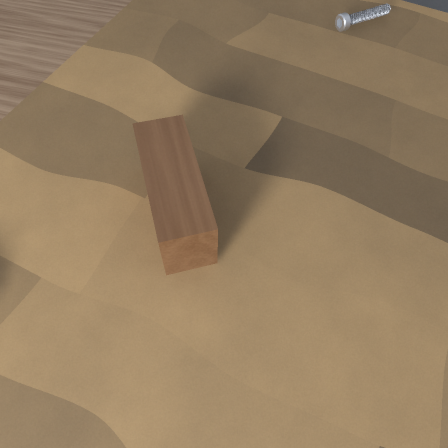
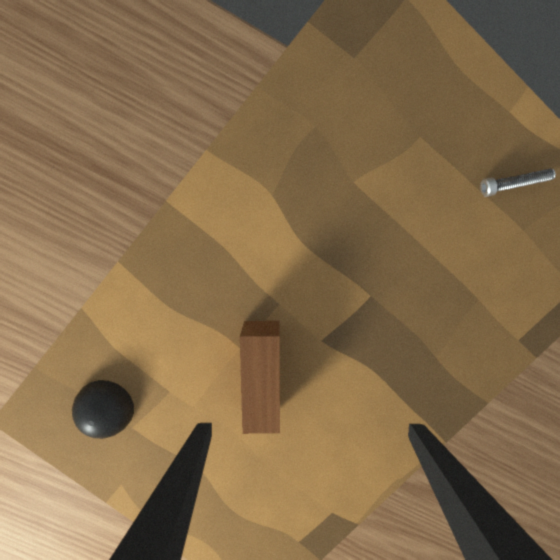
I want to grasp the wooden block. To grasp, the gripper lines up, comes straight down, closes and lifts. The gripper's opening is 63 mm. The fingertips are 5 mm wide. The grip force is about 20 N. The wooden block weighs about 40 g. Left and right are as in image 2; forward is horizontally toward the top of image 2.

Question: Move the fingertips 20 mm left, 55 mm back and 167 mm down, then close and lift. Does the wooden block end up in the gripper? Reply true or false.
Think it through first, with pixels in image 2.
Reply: Open fingertips: (224, 369) and (308, 369)
Their height above the table: 6 mm
Way in: clear.
The fingers overlap it by 28 mm from their tips.
Width at the pads: 25 mm
Once gripped, the pads press on it head-on.
Weight: about 40 g
Center of mass: (261, 375), 0 mm horizontally from the middle of where it's gripped
The pads can hold that.
Answer: true
